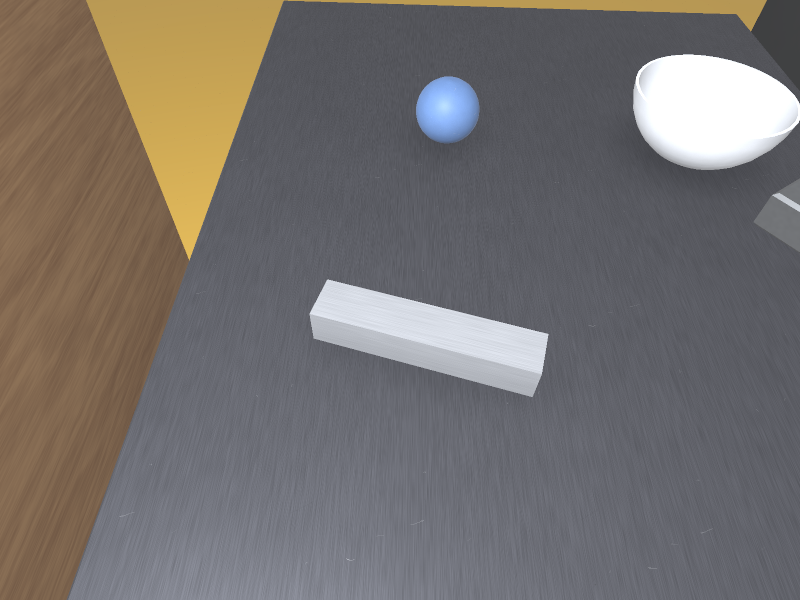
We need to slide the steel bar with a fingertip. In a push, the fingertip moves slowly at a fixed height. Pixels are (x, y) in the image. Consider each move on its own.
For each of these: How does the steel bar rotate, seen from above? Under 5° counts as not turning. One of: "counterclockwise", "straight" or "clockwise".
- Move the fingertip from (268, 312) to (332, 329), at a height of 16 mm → straight
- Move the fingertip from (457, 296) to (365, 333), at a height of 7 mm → counterclockwise
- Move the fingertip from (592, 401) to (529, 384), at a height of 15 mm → straight
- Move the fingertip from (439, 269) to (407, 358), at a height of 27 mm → counterclockwise
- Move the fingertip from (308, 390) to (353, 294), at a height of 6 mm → clockwise
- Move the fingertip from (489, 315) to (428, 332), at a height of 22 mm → clockwise
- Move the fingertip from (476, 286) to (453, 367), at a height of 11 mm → clockwise
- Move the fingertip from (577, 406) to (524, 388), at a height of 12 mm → straight
